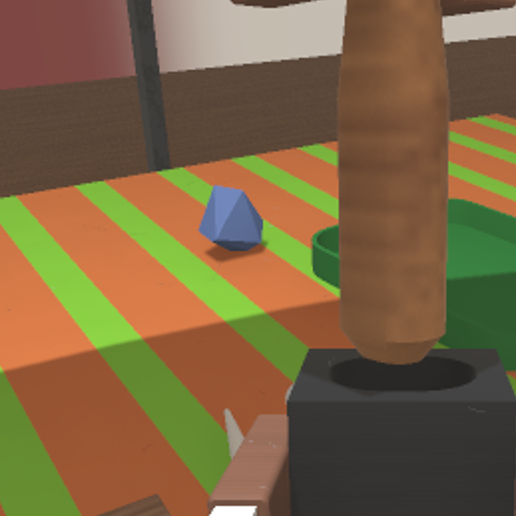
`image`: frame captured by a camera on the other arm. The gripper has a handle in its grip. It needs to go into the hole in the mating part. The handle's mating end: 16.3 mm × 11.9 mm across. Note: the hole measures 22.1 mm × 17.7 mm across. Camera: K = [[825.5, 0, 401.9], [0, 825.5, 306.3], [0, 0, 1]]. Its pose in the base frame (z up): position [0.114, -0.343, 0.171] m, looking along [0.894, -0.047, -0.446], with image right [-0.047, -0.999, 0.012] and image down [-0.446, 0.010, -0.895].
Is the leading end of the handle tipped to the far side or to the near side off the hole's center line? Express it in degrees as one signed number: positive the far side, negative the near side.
0.4
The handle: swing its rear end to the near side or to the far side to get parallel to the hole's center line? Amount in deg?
Far side, 0.4°
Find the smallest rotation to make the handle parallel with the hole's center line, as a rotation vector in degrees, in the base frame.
[0, 0, 0]
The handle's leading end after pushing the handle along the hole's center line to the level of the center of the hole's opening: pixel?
(392, 375)
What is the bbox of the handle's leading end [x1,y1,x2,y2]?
[360, 347, 423, 364]
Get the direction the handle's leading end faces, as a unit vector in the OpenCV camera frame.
[0.00, 0.97, 0.22]
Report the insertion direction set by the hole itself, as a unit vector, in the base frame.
[-0.24, 0.00, -0.97]
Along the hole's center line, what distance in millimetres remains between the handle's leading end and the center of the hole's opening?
3 mm
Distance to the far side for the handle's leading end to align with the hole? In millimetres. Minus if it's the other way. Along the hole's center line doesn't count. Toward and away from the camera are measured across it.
1
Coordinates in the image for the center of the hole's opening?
(402, 372)
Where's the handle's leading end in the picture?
(392, 355)
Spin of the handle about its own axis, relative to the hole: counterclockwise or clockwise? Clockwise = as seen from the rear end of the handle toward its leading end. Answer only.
Clockwise
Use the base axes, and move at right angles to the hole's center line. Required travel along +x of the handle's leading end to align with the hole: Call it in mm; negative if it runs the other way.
1
